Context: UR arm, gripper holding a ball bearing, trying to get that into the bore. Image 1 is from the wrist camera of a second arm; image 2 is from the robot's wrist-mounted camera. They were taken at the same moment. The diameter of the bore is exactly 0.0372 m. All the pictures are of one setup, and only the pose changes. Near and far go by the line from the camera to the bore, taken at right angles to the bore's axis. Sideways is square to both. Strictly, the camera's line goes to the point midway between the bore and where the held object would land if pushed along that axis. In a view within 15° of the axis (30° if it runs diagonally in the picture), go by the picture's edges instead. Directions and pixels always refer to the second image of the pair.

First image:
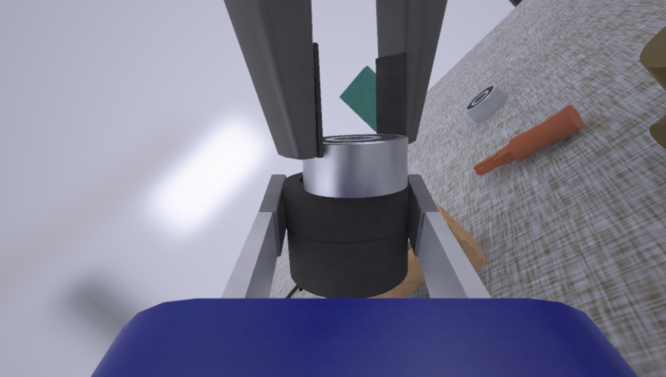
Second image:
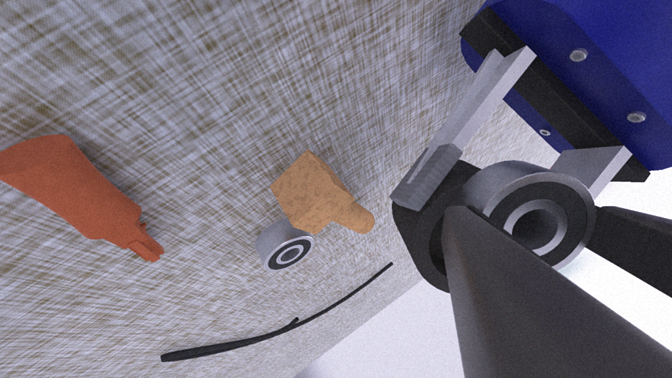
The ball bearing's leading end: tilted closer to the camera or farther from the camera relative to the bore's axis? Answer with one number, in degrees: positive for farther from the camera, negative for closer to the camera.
0.0

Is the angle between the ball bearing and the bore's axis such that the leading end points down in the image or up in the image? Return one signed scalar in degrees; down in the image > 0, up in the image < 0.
0.0
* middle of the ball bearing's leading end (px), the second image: (503, 209)
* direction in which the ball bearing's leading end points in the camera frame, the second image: [0.00, -0.31, 0.95]

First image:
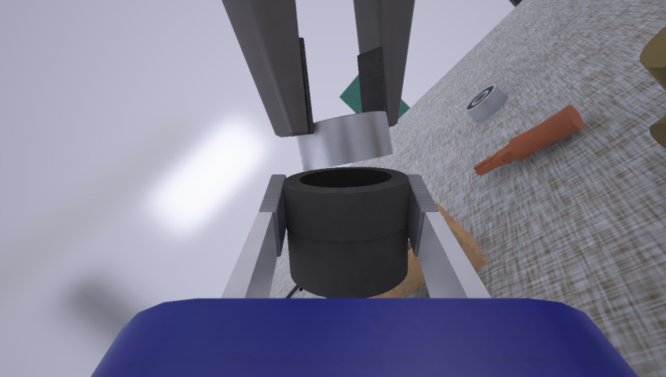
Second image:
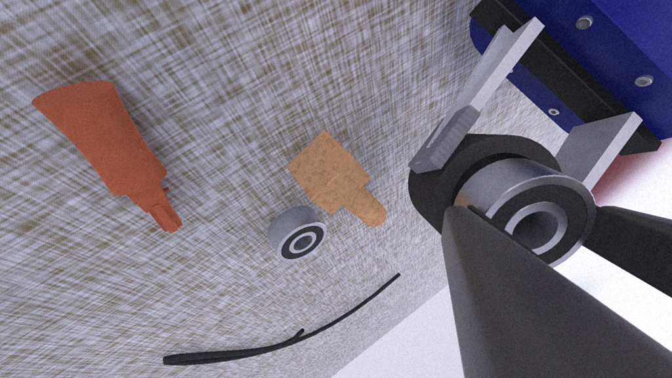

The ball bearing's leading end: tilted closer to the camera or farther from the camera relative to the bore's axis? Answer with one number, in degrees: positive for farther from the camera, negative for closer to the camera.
-6.4

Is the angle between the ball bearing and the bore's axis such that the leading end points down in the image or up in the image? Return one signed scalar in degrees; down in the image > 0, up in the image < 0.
-9.3
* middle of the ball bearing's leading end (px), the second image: (502, 206)
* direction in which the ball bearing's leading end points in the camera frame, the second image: [-0.04, -0.40, 0.92]

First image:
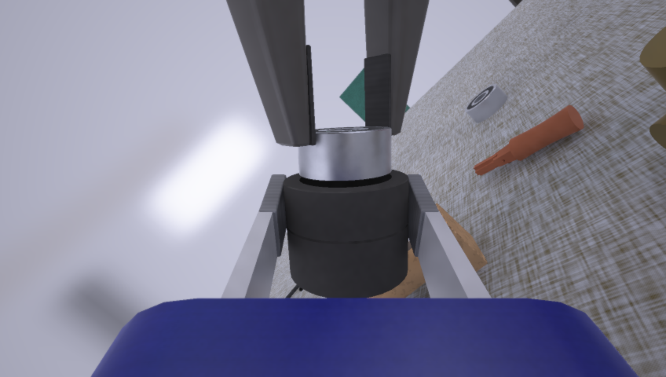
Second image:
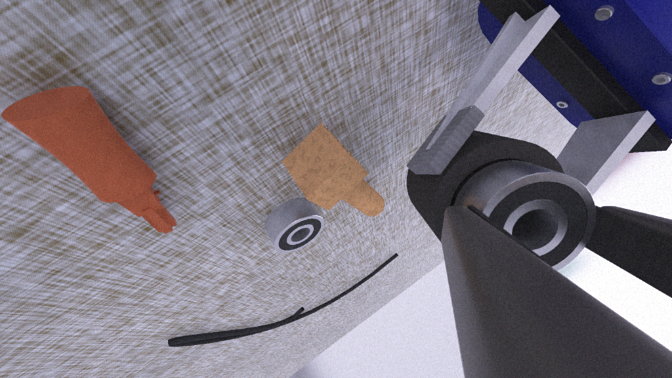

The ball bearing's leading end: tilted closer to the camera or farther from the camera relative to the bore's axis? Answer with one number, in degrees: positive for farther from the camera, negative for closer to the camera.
0.0

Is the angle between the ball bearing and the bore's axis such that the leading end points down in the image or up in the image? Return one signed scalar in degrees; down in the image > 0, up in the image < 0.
0.0
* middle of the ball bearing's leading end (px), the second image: (503, 209)
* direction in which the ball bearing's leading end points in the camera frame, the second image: [0.00, -0.31, 0.95]

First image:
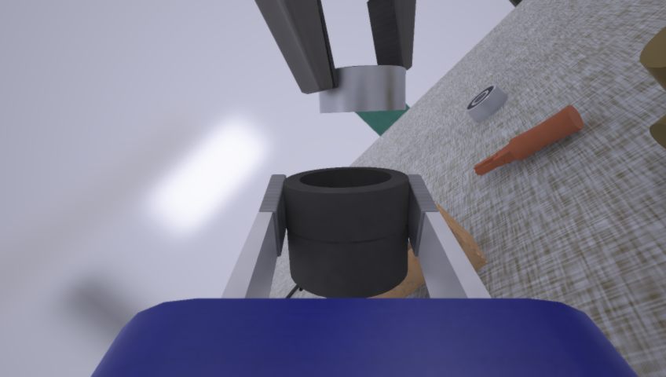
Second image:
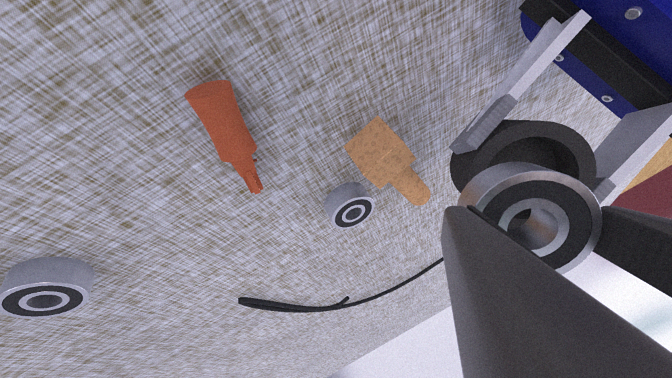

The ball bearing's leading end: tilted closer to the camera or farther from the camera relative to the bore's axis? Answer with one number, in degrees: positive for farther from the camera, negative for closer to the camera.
0.1

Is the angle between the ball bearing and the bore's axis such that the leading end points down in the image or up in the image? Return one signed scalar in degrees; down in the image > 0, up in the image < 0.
-0.2
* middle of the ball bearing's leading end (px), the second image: (509, 211)
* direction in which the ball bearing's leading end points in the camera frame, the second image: [0.19, -0.26, 0.95]
